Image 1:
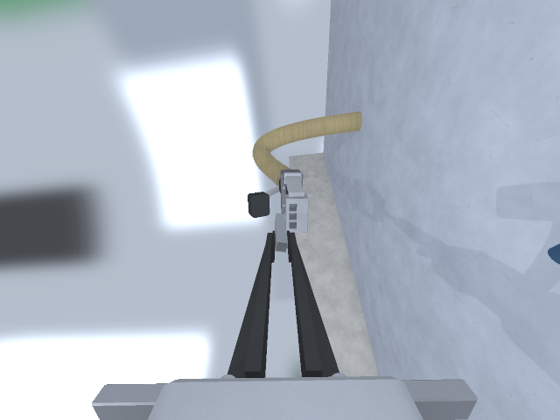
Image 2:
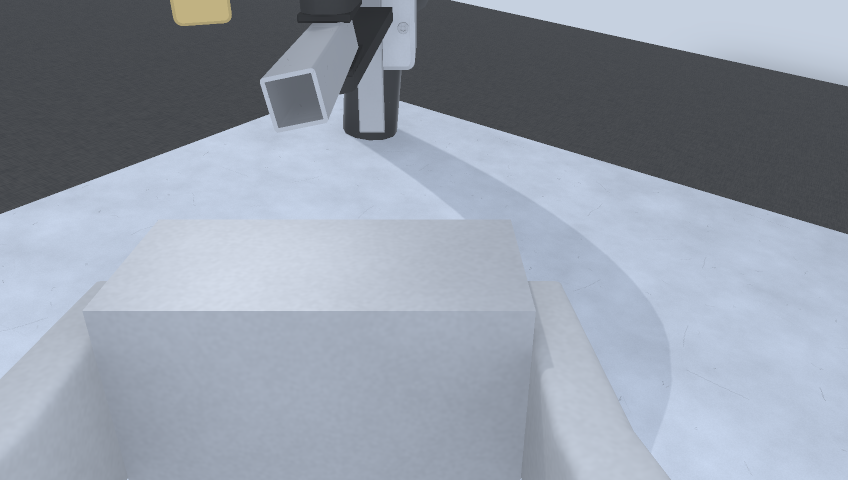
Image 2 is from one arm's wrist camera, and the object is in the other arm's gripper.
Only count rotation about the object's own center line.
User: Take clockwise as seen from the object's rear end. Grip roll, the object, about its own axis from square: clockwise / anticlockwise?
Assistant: clockwise
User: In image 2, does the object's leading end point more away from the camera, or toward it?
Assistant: toward
